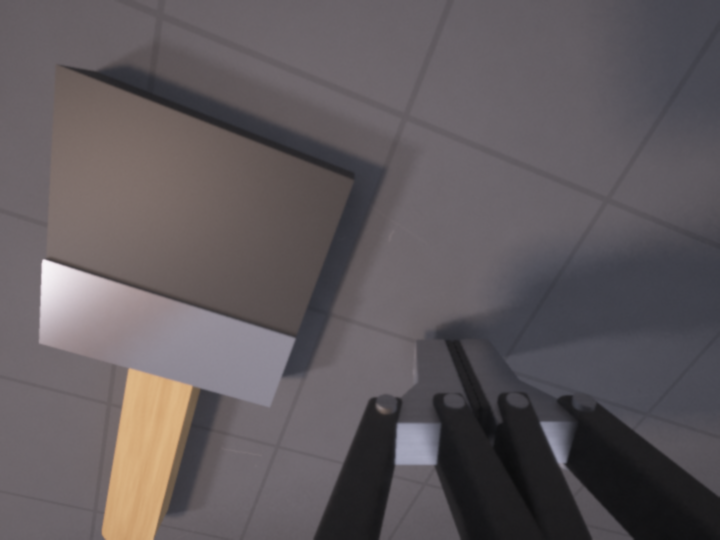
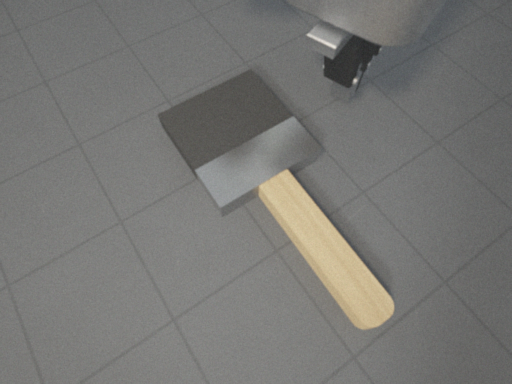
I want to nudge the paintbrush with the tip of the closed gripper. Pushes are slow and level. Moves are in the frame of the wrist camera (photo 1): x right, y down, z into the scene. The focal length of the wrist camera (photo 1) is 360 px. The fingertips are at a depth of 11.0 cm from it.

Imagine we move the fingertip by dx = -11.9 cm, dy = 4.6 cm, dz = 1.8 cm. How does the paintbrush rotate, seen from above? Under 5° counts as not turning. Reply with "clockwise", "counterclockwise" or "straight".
clockwise
